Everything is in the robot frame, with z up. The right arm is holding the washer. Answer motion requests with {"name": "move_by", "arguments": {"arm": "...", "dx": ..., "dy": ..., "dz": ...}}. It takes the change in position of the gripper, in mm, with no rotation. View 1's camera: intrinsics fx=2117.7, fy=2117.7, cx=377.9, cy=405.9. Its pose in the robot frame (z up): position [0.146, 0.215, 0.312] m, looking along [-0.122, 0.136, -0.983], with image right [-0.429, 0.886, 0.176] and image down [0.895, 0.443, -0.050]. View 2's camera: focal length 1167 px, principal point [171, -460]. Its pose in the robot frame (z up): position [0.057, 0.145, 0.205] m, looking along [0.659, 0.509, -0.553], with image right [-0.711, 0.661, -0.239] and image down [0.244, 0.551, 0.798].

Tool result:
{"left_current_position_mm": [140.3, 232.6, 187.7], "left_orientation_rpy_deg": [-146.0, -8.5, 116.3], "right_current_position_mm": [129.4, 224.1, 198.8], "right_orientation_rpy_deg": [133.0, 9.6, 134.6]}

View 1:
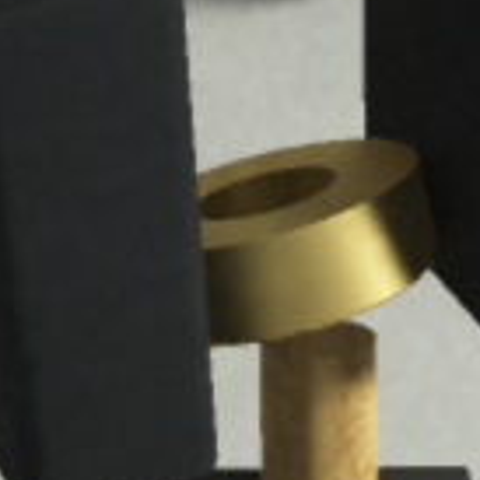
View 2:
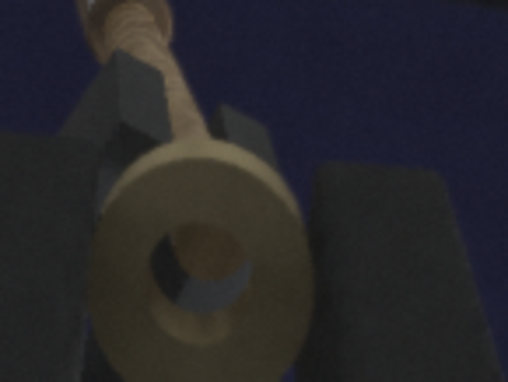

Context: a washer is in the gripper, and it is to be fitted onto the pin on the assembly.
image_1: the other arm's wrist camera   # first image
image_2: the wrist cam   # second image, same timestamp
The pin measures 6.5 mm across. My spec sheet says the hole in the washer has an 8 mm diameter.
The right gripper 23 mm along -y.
{"name": "move_by", "arguments": {"arm": "right", "dx": 0.0, "dy": -23.0, "dz": 0.0}}
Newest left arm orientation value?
[-146.0, -8.5, 116.3]
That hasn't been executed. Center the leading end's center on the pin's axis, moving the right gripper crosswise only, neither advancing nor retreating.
{"name": "move_by", "arguments": {"arm": "right", "dx": -0.9, "dy": 1.3, "dz": -0.3}}
